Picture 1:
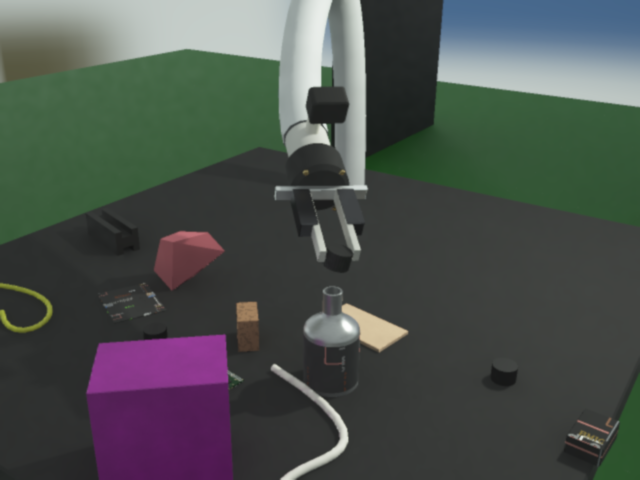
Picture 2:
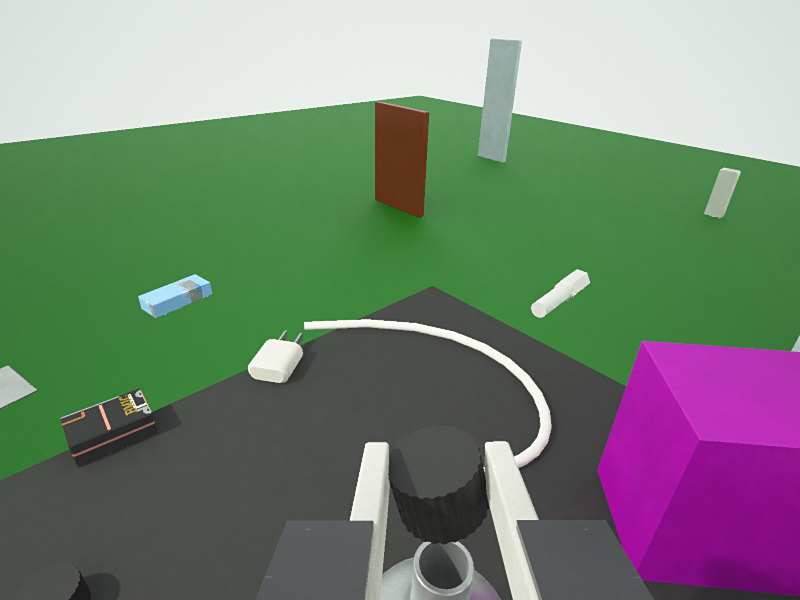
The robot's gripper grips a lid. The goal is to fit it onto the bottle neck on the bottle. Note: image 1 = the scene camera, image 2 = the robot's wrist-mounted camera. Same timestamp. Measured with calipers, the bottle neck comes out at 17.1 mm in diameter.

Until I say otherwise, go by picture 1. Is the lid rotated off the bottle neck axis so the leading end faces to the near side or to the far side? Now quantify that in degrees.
0°
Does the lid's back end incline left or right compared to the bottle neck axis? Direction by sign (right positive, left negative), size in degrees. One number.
+14
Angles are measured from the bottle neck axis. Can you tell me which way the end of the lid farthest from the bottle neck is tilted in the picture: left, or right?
Right
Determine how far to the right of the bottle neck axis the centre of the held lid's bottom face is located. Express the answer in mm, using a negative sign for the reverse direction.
+2.0
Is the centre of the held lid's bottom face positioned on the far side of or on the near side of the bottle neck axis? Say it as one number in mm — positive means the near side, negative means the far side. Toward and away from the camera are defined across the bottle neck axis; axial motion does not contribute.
+0.8
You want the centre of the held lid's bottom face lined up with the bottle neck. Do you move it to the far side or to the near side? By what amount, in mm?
0.8 mm to the far side
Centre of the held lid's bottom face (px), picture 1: (335, 265)
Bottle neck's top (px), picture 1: (332, 290)
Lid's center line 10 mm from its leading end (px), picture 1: (338, 255)
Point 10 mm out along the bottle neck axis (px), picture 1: (332, 280)
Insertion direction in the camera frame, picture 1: [-0.01, 0.91, 0.41]
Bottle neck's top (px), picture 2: (443, 563)
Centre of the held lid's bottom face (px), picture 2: (443, 503)
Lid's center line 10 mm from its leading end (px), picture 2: (436, 475)
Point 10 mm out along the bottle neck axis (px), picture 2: (446, 542)
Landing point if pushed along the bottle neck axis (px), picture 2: (437, 559)
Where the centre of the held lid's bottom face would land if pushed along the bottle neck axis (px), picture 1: (334, 291)
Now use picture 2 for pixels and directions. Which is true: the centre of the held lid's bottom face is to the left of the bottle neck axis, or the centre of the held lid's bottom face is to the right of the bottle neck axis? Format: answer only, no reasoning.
Left
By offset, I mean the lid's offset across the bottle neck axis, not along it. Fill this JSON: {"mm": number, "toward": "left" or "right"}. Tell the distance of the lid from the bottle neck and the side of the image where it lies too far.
{"mm": 1.9, "toward": "left"}
